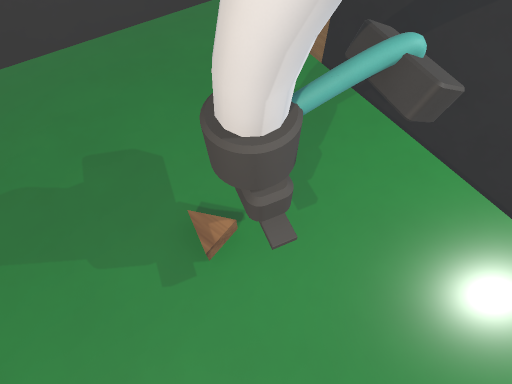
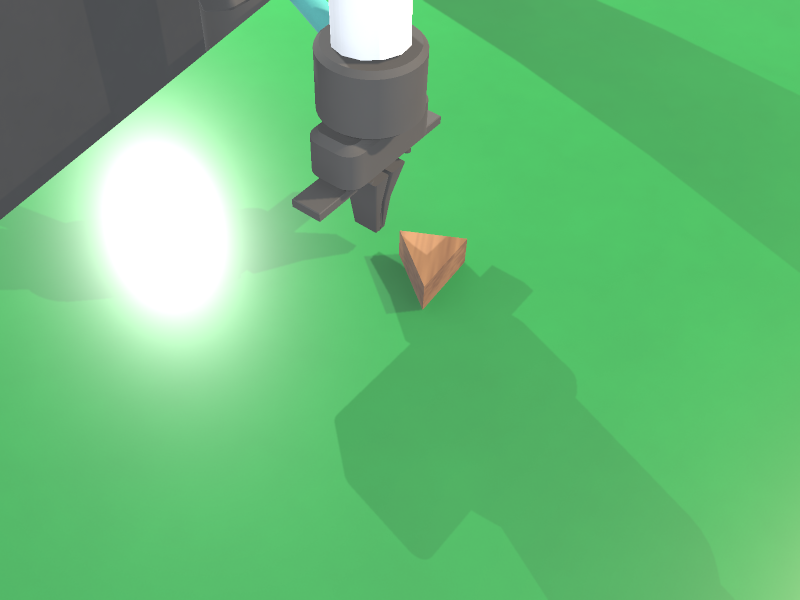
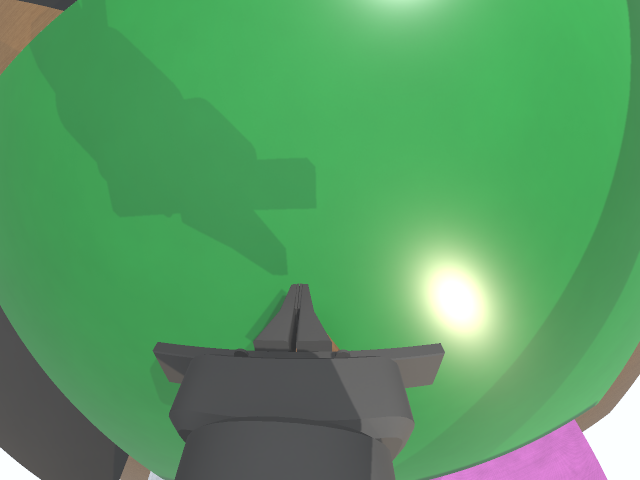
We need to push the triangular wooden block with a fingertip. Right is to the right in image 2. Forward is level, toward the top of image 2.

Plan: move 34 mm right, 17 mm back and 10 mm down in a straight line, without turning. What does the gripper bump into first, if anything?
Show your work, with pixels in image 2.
Path of the gripper's tip: [369, 224] to [426, 257]
Height above the table: 15 mm to 5 mm
After 13 mm, a finger hits the triangular wooden block at [399, 230].
Answer: The triangular wooden block
